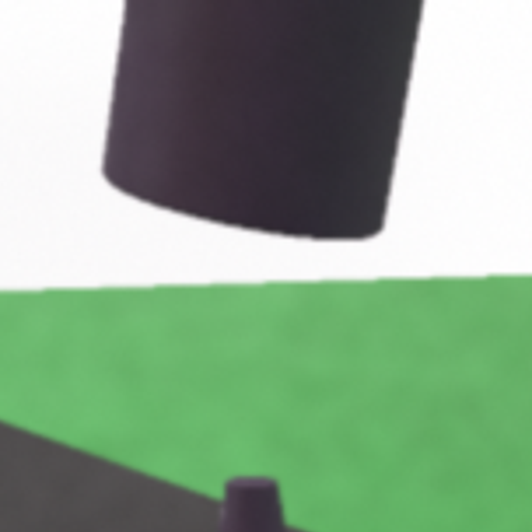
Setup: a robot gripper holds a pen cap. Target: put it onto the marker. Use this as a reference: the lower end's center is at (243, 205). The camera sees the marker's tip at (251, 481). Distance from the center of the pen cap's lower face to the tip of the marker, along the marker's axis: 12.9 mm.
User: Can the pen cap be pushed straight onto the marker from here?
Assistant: Not yet. Swing the pen cap's back end 10 degrees left and 4 degrees farther from the camera, pivoting on its lower end. Then push it straight on.
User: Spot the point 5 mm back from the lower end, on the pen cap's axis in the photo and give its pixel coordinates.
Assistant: (261, 95)
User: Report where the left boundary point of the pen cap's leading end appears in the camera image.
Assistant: (99, 176)
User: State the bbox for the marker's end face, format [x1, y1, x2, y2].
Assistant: [225, 475, 278, 486]
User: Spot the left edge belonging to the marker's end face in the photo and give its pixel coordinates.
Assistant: (225, 481)
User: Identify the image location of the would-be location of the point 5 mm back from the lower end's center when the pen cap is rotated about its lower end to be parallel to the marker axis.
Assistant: (240, 92)
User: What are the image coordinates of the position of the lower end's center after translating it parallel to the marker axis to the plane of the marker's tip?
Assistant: (250, 481)
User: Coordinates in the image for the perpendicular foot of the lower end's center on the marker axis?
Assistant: (245, 205)
